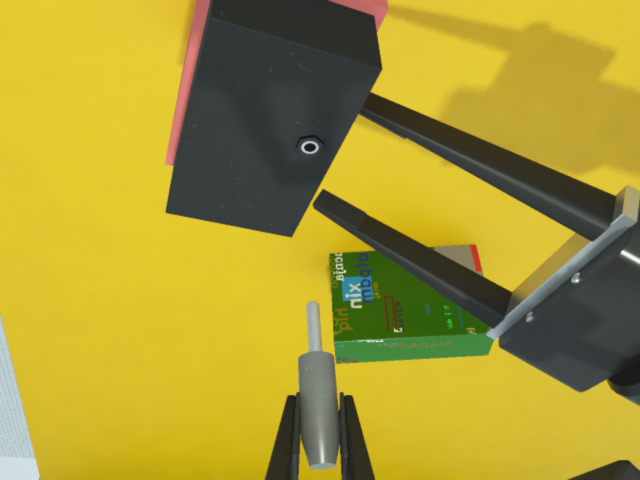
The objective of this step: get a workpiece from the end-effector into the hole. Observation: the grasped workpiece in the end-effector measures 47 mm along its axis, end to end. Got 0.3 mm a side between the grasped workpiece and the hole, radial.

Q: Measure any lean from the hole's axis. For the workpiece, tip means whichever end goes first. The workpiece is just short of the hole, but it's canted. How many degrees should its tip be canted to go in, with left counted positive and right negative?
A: -2°

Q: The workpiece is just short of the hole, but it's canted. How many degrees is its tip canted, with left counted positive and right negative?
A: +2°

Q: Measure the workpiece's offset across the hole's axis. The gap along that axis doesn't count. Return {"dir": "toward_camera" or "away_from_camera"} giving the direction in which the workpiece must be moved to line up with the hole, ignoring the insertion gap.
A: {"dir": "toward_camera"}
